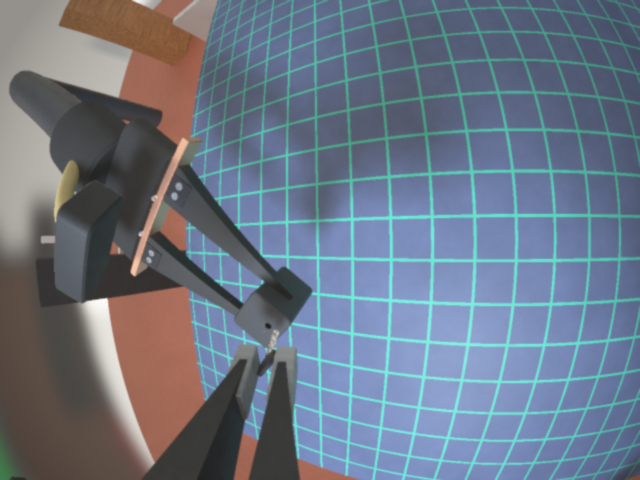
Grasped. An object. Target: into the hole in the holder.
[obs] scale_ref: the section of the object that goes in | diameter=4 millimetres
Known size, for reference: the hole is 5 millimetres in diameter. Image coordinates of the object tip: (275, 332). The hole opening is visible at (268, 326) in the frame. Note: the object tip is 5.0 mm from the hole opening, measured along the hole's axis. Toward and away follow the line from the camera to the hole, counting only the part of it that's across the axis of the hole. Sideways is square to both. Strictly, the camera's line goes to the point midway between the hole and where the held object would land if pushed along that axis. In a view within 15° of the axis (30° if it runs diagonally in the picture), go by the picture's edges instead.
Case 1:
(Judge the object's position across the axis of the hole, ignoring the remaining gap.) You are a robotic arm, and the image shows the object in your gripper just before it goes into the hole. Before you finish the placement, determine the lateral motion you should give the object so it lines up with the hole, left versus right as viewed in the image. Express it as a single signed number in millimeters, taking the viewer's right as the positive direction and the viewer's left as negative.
-6.4 mm
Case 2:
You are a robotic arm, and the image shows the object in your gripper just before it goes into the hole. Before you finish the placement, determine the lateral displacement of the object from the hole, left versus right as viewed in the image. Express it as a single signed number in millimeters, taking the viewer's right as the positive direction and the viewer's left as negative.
+6.4 mm
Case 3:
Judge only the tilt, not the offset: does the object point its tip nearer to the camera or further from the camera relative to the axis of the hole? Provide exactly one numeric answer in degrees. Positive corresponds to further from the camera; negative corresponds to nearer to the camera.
+13
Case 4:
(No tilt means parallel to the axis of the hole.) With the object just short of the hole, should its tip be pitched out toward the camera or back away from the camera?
Out toward the camera
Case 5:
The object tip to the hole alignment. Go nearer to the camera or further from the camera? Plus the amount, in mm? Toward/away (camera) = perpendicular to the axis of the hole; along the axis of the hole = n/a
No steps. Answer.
4.4 mm further
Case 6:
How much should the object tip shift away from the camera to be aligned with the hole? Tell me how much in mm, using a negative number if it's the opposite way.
+4.4
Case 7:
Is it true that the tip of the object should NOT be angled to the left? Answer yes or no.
yes
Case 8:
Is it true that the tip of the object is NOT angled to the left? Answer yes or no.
no
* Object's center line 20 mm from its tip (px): (270, 349)
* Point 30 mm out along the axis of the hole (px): (246, 352)
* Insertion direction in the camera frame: [0.26, -0.25, 0.93]
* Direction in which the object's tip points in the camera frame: [0.00, -0.18, 0.98]
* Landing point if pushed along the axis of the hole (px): (278, 328)
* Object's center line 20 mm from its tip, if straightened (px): (262, 350)
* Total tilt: 16°
